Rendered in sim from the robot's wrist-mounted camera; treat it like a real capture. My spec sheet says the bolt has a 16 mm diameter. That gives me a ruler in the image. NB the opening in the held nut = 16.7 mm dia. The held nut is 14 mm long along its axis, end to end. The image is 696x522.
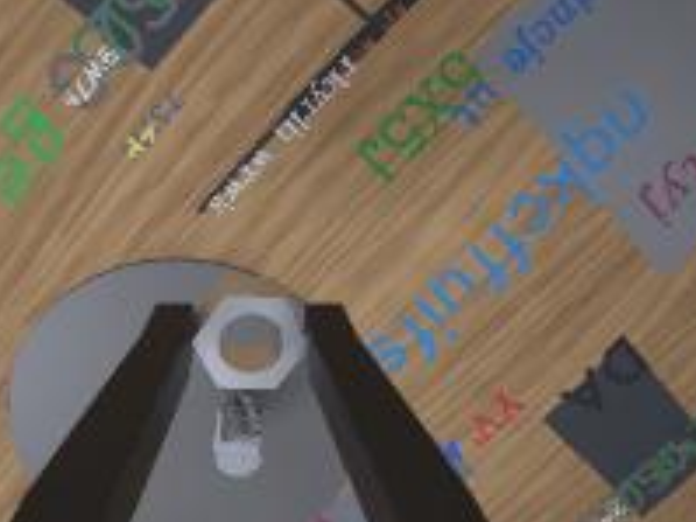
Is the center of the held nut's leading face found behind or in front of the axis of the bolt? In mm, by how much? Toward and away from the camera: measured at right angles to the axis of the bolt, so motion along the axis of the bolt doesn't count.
61.1 mm in front
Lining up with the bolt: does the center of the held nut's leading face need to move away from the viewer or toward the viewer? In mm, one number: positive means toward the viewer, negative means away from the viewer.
-61.1
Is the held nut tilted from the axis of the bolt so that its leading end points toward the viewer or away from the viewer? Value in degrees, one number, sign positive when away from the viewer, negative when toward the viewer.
0
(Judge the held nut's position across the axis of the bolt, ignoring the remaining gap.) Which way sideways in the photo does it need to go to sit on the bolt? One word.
left
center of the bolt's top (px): (238, 458)
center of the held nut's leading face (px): (246, 321)
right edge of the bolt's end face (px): (260, 458)
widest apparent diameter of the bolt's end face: 44 px
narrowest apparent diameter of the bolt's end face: 36 px
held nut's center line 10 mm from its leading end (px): (249, 337)
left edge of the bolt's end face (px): (216, 458)
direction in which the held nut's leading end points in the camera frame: [-0.08, -0.41, 0.91]
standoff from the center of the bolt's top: 23.9 mm
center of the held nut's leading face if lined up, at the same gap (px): (237, 503)
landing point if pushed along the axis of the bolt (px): (246, 286)
